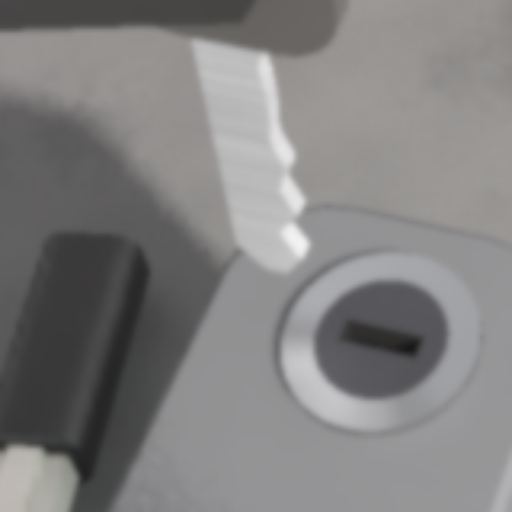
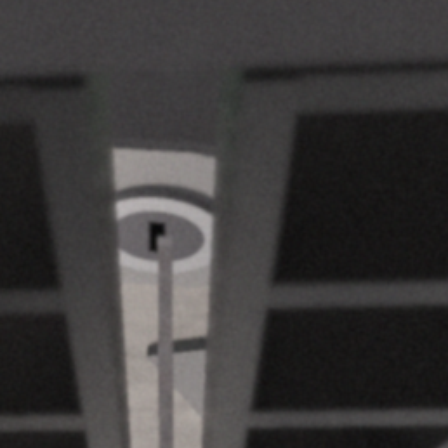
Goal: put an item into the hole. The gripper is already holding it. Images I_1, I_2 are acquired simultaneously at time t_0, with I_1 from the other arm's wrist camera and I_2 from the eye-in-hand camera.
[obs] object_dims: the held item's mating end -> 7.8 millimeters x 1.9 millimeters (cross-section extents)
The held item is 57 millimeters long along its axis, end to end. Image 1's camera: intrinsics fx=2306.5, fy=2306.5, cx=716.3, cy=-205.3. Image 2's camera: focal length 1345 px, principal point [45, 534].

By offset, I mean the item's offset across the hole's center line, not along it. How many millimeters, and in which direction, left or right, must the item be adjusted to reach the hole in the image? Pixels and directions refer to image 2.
1.2 mm, left
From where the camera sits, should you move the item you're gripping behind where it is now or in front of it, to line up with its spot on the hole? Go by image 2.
Behind
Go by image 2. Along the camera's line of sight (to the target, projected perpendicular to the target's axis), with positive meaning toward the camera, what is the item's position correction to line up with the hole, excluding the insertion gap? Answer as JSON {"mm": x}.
{"mm": -10.7}
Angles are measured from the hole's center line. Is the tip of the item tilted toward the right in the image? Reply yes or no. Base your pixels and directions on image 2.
no
